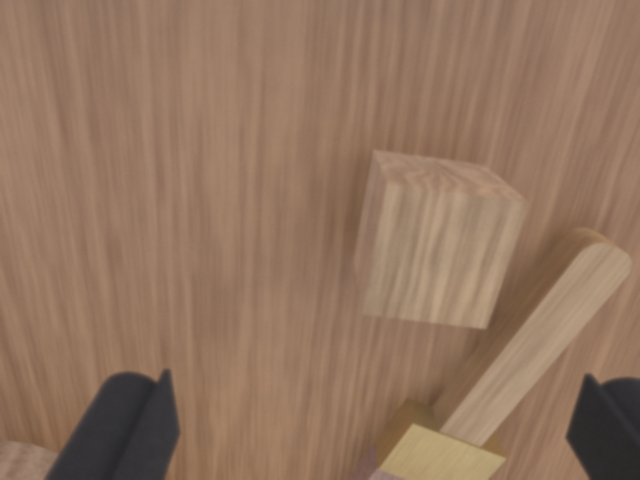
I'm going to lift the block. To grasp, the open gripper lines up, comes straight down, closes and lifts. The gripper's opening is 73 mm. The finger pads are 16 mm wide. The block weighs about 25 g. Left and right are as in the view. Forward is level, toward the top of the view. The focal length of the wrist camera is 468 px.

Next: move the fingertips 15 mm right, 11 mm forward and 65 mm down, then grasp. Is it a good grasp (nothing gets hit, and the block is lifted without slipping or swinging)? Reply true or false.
true

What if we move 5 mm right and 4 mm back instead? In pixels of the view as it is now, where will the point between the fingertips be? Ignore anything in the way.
(398, 420)

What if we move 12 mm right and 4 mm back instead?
(439, 419)
